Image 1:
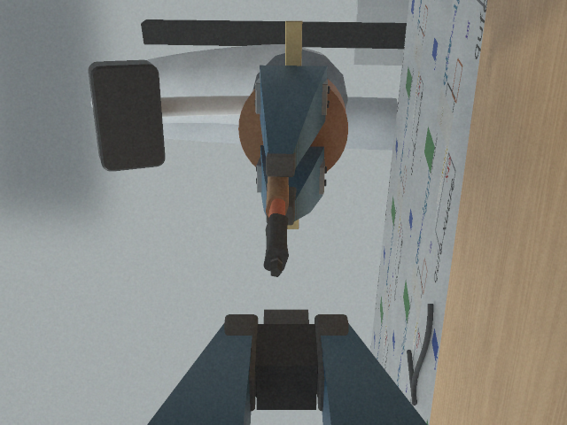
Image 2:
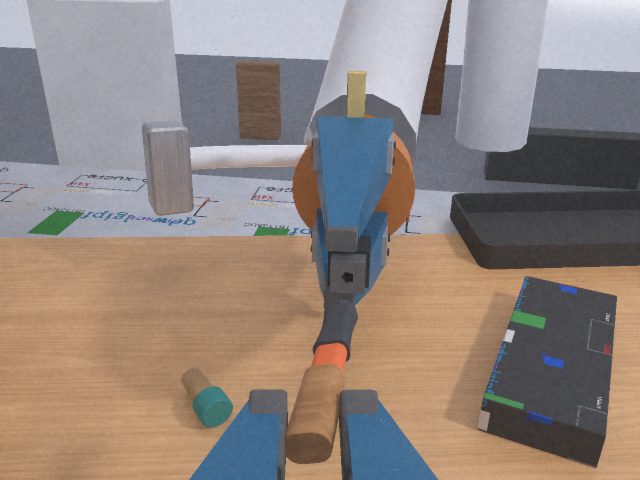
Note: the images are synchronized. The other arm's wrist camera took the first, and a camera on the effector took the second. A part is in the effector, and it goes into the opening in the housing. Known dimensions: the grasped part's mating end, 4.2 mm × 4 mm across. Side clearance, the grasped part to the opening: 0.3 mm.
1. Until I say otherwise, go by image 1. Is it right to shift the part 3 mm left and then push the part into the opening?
Not yet. That move goes the wrong way. Swing the part's back end 3.3 deg to the far side, pivoting on its tip. Twist it 15.1 deg clockwise, as seen from its back end. Move the part 3 mm right. Then push it straight in.
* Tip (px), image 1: (275, 272)
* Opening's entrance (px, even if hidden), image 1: (286, 326)
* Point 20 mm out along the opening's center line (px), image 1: (285, 286)
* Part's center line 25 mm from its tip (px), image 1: (276, 231)
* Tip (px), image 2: (343, 304)
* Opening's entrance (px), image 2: (347, 277)
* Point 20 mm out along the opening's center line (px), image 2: (344, 302)
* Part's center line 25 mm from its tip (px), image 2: (333, 344)
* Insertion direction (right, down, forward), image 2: [0.10, -0.37, 0.92]
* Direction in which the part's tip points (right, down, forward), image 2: [0.15, -0.37, 0.92]
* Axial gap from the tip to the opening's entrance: 28 mm
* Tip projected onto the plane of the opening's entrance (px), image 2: (348, 269)
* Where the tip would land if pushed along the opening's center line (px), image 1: (274, 327)
